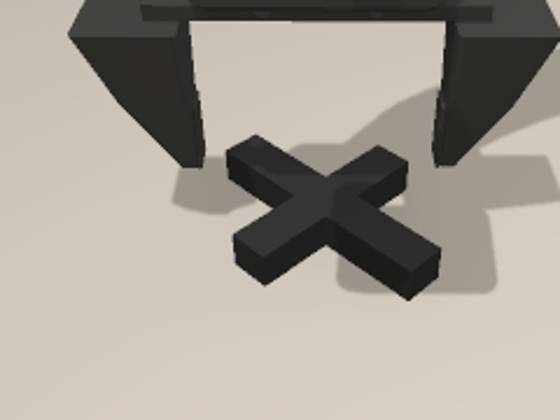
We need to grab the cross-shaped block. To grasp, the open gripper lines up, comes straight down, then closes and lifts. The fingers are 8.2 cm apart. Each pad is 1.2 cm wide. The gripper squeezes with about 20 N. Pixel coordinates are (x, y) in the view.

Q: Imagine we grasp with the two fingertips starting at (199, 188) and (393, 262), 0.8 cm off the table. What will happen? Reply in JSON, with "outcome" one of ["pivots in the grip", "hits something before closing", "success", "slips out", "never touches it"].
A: {"outcome": "hits something before closing"}
